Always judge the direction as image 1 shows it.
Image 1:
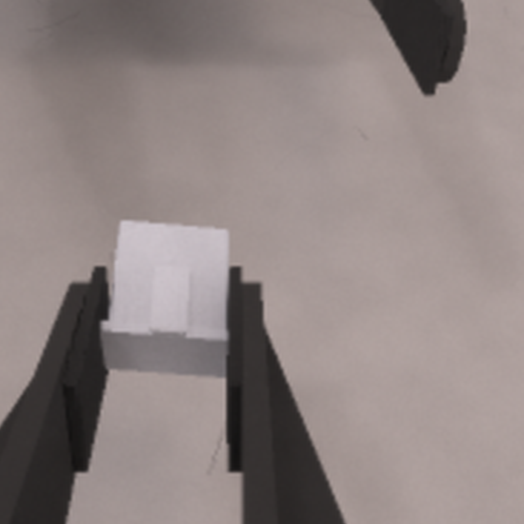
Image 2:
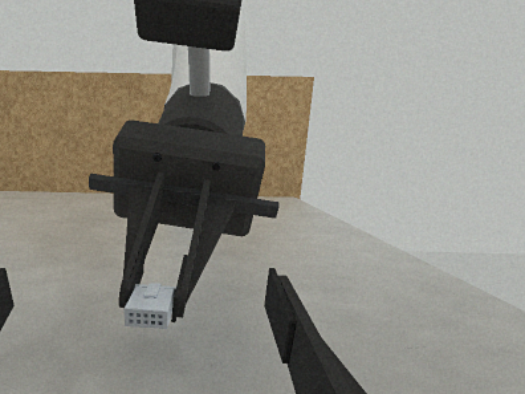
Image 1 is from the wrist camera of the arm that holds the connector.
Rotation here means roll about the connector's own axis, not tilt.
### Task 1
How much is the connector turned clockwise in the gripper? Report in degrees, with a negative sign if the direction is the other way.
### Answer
7
